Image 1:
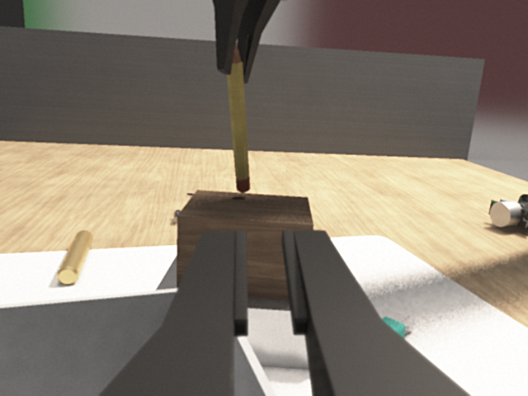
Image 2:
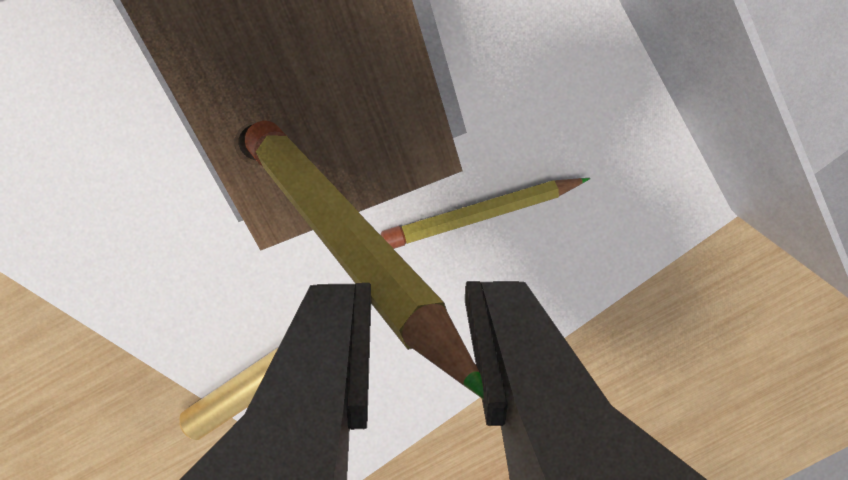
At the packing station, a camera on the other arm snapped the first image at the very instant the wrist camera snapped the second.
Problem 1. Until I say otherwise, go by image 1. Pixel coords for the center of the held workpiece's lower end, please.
[243, 189]
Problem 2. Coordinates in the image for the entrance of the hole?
[238, 197]
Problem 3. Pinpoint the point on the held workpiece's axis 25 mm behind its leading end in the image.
[240, 153]
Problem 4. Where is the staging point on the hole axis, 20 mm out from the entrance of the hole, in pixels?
[239, 166]
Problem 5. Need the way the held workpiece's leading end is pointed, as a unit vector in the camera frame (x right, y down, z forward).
[0.04, 0.87, 0.49]
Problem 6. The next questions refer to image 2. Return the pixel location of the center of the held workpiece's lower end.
[262, 137]
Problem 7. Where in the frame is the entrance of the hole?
[258, 143]
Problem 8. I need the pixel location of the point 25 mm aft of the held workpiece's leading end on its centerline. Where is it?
[298, 179]
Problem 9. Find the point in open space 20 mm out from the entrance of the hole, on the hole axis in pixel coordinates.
[261, 178]
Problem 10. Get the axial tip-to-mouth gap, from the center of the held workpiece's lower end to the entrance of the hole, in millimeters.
6 mm
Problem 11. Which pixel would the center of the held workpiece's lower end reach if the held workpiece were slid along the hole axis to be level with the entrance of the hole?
[261, 128]
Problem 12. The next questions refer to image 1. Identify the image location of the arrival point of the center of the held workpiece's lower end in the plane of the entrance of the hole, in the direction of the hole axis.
[243, 198]
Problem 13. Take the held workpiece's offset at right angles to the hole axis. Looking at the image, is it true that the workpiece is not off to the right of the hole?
No
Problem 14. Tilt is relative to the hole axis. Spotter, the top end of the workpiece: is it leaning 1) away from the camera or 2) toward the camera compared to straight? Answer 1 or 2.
2
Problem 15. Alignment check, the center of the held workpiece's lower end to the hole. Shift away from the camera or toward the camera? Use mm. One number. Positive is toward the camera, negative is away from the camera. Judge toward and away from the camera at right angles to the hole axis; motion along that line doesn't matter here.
-3
